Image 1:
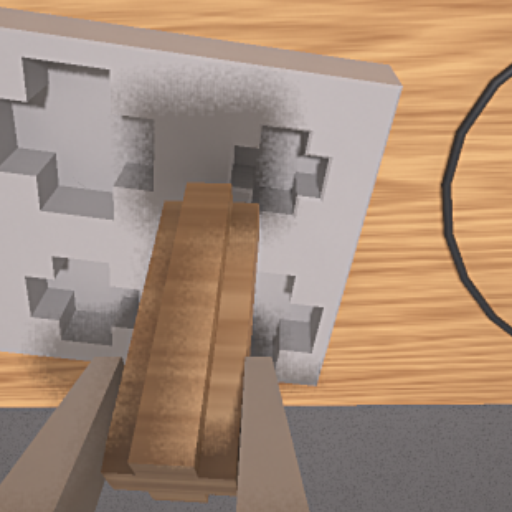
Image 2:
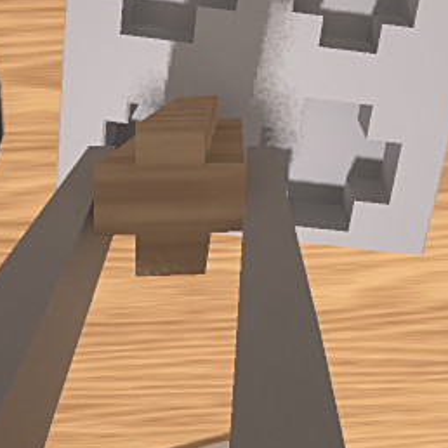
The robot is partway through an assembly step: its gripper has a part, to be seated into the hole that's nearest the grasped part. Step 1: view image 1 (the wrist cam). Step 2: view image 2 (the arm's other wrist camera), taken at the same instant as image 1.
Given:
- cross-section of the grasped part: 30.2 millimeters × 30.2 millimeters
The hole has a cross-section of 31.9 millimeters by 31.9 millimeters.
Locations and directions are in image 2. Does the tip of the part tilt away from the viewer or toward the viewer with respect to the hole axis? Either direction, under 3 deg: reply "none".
away

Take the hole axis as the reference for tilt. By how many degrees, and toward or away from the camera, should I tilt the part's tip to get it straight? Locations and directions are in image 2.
16 degrees, toward the camera.

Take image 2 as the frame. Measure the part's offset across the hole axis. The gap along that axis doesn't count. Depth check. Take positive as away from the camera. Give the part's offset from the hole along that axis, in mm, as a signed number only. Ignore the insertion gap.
-15.4

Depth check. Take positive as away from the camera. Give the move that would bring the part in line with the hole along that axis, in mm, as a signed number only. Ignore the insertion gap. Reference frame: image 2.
+15.4

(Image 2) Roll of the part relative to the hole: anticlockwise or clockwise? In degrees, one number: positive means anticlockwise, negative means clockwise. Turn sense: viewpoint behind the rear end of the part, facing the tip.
8

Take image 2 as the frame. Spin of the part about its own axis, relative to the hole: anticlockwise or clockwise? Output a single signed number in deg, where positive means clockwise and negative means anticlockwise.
-8
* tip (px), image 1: (213, 216)
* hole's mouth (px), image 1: (278, 173)
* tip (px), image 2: (198, 138)
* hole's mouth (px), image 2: (146, 145)
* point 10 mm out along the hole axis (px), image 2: (141, 158)
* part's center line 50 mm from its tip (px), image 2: (185, 166)
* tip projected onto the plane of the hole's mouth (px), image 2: (202, 123)
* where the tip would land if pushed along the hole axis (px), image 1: (217, 196)
